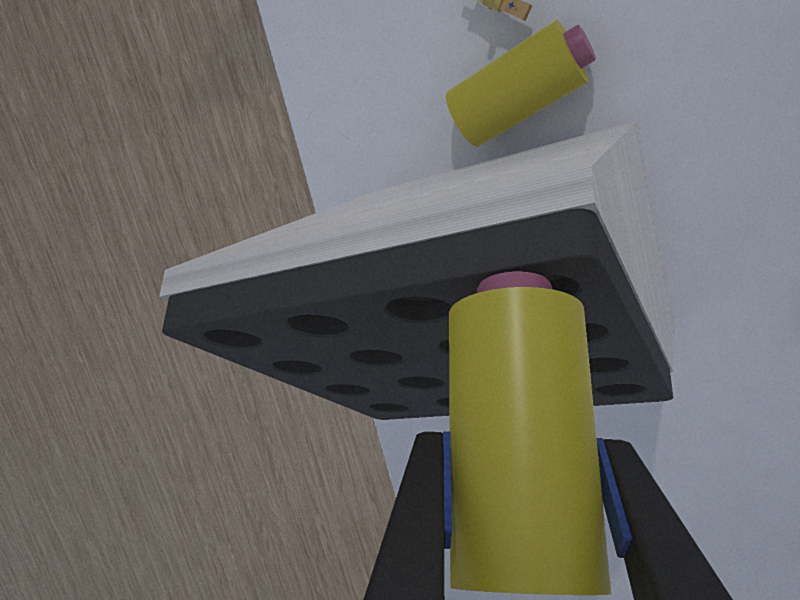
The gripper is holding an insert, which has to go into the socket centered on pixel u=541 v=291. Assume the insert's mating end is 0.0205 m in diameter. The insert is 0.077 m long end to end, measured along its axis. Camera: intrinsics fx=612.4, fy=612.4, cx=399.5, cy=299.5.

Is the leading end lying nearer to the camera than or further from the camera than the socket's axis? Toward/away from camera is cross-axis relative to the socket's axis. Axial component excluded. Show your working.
Leading end at (513, 286), socket at (541, 291)
Gap along the axis ≈ 4.0 mm
Pushed straight in, it lands at (513, 273)
Its miss has a component of 19.2 px nearer to the camera
Scale that way ≈ 1.42 px/mm
Offset = 19.2 / 1.42 = 13.5 mm
Answer: nearer
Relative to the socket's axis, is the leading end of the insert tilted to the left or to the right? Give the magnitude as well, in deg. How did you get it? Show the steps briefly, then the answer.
Leading end at (513, 286)
50 mm back along its center line: (522, 471)
If it were straight, that would be at (518, 471)
The difference has a component of 4.1 px to the right
At about 4.13 px/mm, that's 4.1 / 4.13 = 1.0 mm
Its rear end leans asin(1.0 / 50) = 1° that way, so its leading end points to the left
Answer: left, 1°
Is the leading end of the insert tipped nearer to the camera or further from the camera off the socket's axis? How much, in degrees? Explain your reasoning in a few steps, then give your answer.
Leading end at (513, 286)
50 mm back along its center line: (522, 471)
If it were straight, that would be at (518, 471)
The difference has a component of 0.0 px further from the camera
At about 0.56 px/mm, that's 0.0 / 0.56 = 0.0 mm
Its rear end leans asin(0.0 / 50) = 0° that way
Answer: 0°
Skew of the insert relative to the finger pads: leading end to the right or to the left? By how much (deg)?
left, 1°
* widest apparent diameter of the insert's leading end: 71 px
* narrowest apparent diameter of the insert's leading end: 28 px
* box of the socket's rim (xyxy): [503, 276, 579, 305]
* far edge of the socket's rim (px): (541, 305)
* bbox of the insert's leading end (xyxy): [478, 271, 549, 300]
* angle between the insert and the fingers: 33°
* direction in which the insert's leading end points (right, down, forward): [0.03, -0.92, 0.39]
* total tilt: 1°
